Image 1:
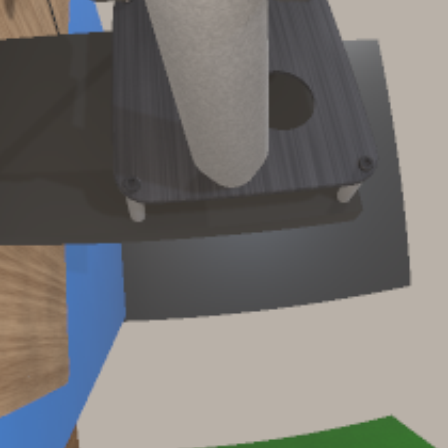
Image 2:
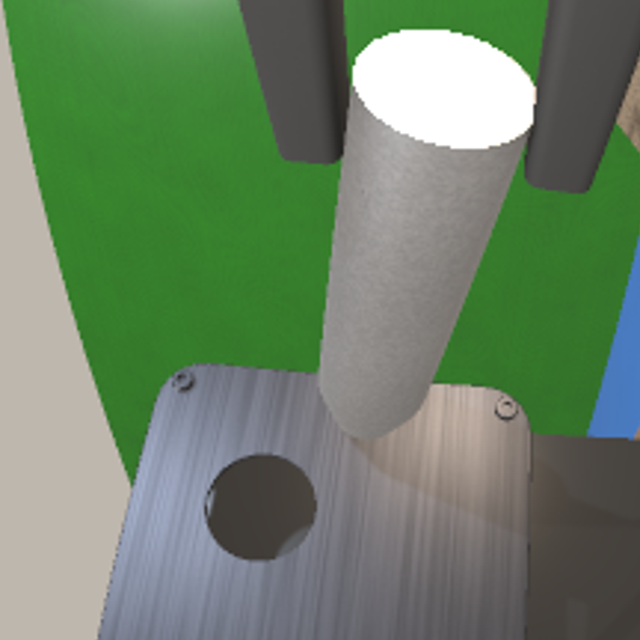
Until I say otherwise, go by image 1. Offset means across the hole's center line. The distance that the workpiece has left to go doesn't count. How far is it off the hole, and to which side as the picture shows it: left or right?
9.0 mm to the left

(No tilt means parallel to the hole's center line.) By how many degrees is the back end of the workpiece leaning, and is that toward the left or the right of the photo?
8°, toward the left.

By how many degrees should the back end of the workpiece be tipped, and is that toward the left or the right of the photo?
8°, toward the right.

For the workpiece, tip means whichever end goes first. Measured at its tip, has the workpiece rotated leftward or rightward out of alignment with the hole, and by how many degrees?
Rightward, 8°

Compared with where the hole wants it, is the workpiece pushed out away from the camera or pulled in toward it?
Pulled in

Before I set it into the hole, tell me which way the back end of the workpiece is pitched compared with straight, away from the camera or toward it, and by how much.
Toward the camera by 4°
